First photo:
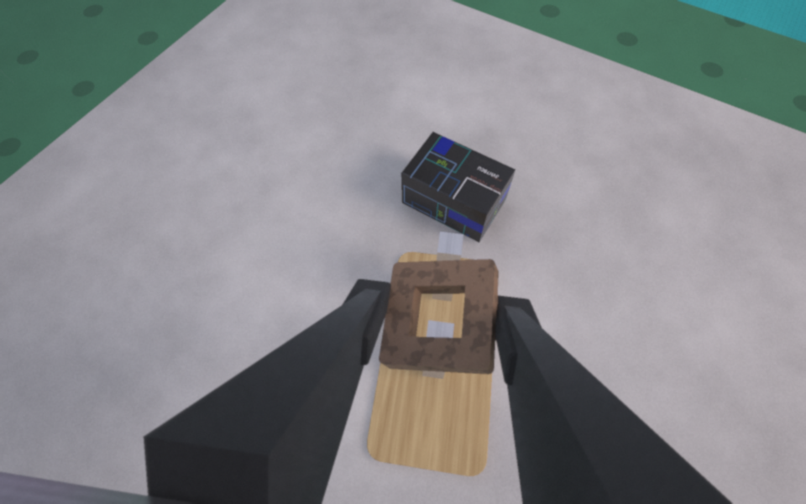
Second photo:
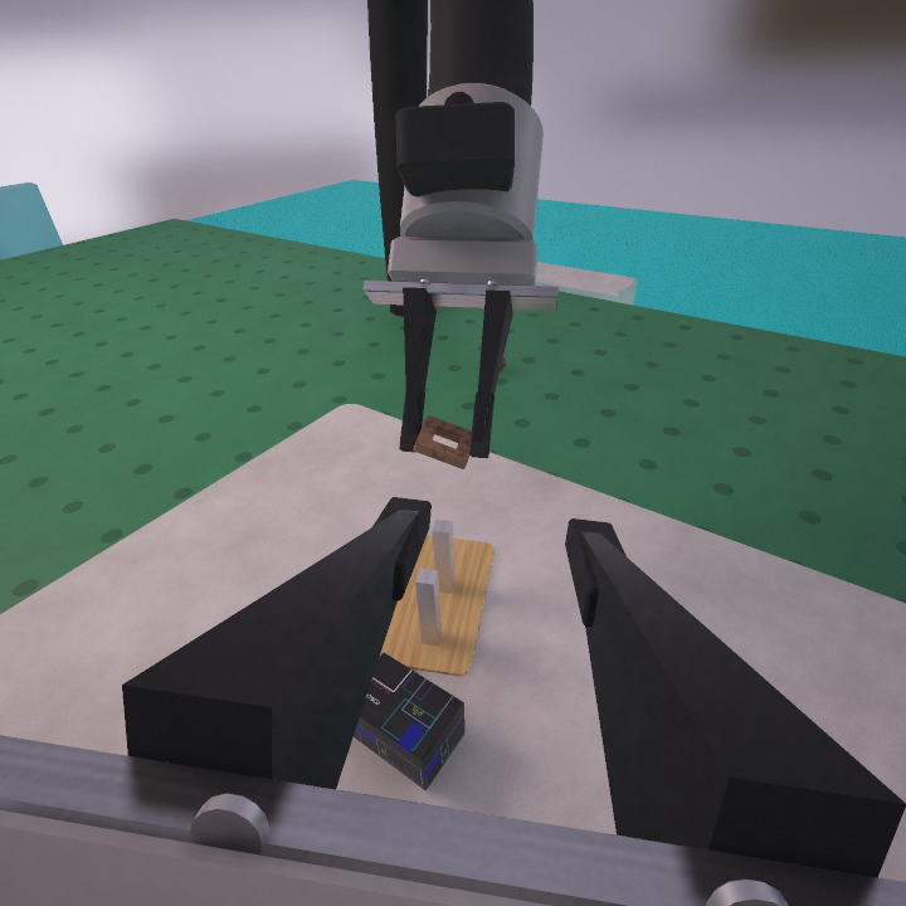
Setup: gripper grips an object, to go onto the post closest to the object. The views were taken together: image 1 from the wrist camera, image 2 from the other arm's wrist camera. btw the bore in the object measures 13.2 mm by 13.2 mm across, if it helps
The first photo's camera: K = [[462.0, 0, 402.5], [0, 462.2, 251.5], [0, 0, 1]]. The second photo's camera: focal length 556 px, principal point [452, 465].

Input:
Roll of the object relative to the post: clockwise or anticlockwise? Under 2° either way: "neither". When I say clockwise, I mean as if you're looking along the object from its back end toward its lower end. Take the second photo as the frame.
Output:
neither

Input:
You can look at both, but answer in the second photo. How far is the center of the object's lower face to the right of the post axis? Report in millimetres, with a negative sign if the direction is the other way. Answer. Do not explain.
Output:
3

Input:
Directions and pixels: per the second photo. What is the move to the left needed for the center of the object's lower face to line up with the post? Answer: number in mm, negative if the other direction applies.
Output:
3

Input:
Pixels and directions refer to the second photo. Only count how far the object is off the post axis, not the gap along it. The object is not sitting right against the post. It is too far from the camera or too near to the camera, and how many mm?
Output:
Too far from the camera, by 10 mm.

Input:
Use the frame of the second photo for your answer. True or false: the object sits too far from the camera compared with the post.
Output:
True

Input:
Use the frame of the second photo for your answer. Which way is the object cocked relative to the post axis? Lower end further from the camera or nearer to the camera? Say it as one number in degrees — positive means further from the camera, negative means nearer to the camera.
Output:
3

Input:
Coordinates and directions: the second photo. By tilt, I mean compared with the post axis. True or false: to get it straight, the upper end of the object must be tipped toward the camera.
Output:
False

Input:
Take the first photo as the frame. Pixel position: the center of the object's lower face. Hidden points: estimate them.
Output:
[443, 318]

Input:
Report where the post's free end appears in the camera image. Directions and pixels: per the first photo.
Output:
[439, 334]

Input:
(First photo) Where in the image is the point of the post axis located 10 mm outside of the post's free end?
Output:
[441, 325]

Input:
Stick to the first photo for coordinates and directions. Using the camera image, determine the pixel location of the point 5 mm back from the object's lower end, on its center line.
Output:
[437, 311]

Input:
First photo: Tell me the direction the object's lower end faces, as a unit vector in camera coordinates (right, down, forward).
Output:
[0.35, 0.45, 0.82]

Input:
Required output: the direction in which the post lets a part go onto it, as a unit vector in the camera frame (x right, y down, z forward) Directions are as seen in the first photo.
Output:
[0.02, 0.46, 0.89]

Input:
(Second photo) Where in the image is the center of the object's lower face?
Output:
[443, 445]

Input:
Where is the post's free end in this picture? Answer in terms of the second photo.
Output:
[442, 526]

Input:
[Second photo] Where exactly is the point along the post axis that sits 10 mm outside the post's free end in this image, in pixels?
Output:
[441, 512]

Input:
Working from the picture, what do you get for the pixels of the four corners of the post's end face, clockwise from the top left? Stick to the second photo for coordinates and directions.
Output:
[436, 519], [452, 521], [448, 532], [432, 530]

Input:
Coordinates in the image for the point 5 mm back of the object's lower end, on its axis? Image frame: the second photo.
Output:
[446, 438]

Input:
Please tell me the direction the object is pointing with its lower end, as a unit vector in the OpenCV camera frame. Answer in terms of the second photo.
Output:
[-0.30, 0.74, 0.60]

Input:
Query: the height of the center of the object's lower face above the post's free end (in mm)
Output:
46

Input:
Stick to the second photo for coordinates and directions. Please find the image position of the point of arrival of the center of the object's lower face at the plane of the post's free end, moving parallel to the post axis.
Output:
[447, 513]

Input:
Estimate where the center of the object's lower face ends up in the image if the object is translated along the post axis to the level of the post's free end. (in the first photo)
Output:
[434, 362]
